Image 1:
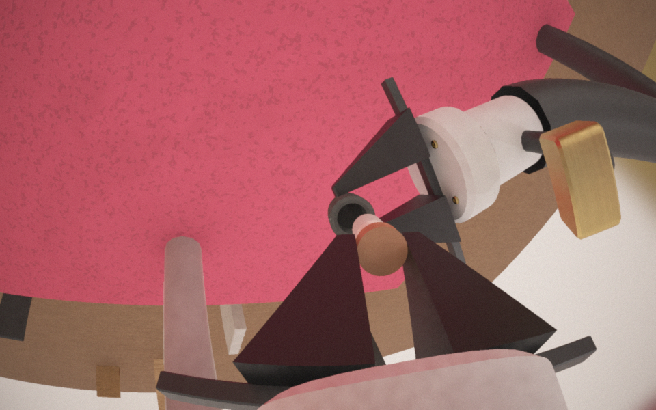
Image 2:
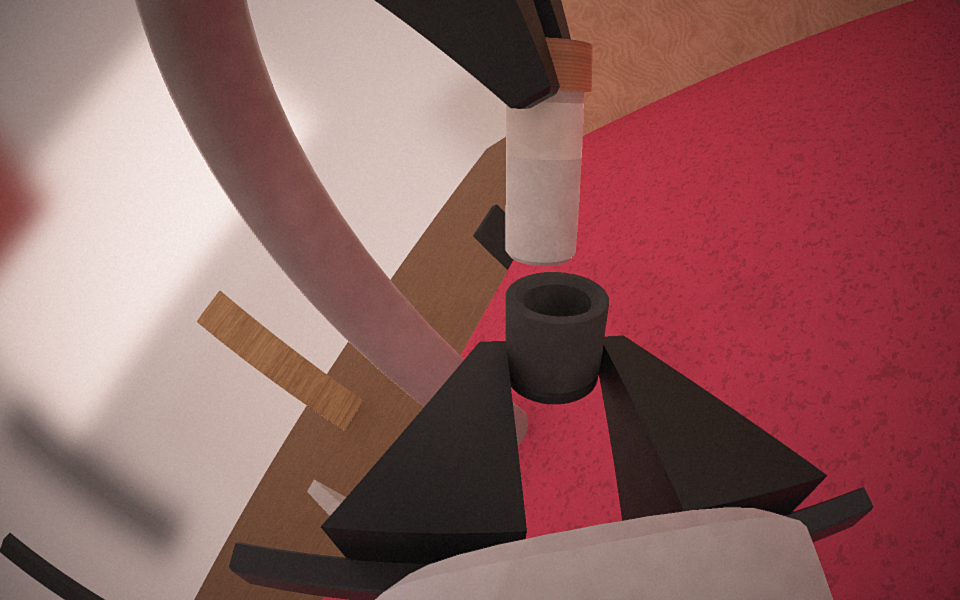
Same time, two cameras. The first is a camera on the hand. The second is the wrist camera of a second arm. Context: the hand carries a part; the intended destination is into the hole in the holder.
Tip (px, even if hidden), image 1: [367, 228]
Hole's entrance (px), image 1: [352, 219]
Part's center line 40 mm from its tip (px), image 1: [381, 250]
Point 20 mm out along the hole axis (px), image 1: [358, 226]
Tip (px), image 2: [540, 253]
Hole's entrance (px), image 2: [557, 294]
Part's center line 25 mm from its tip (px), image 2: [544, 130]
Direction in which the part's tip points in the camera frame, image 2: [0.01, 0.89, 0.45]
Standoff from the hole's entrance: 11.6 mm
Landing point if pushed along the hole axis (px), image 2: [538, 303]
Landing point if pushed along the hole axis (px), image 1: [363, 224]

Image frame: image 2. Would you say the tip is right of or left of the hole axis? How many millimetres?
Left, 4.1 mm

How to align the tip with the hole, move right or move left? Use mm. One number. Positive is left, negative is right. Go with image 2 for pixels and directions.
-4.1

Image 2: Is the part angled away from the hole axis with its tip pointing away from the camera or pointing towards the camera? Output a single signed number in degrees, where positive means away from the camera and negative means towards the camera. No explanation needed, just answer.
-3

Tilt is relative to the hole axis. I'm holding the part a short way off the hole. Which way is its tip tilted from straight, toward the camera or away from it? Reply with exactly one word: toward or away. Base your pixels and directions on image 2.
toward

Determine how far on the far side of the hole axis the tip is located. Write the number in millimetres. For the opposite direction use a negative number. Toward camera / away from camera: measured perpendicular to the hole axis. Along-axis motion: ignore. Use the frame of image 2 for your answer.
-4.5

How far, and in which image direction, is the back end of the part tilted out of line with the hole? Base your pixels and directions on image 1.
3° to the left

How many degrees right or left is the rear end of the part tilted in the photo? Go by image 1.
3° left.
